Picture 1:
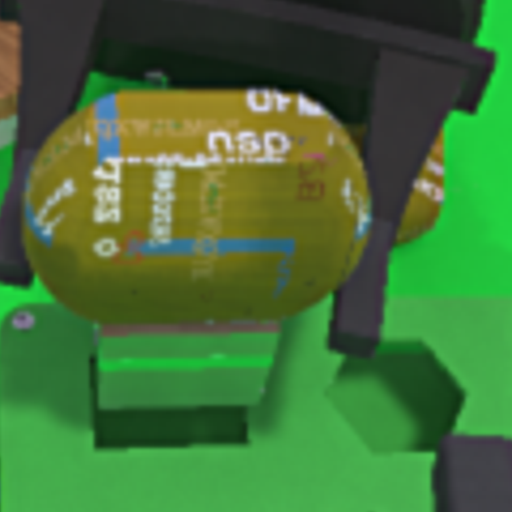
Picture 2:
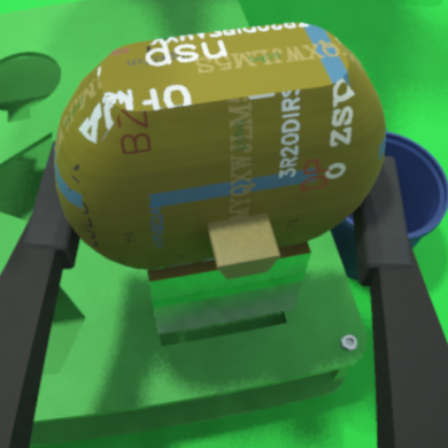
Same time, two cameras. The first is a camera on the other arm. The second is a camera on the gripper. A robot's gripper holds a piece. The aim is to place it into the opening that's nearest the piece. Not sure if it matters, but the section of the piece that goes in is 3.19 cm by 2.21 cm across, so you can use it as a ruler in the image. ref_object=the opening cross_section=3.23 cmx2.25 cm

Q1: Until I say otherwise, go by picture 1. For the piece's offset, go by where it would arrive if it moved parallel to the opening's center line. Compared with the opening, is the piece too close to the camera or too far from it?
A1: Too far
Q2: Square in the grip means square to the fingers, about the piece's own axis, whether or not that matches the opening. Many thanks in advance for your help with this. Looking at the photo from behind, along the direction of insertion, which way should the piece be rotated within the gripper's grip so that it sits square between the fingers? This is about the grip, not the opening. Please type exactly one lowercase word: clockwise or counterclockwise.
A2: clockwise
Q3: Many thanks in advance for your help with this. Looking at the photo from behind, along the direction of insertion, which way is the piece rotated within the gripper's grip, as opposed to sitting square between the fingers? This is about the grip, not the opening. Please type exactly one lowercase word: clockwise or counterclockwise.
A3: counterclockwise
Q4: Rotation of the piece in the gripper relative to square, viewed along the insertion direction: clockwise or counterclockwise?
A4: Counterclockwise
